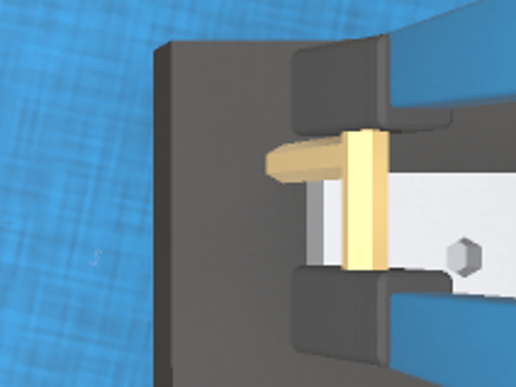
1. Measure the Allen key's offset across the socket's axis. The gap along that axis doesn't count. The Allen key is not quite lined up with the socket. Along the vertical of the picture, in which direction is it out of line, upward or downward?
Upward
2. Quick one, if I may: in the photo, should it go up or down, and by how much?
Down, 11 mm
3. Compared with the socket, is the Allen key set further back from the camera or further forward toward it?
Further forward
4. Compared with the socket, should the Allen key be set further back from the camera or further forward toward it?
Further back
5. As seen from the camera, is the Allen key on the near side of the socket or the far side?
near
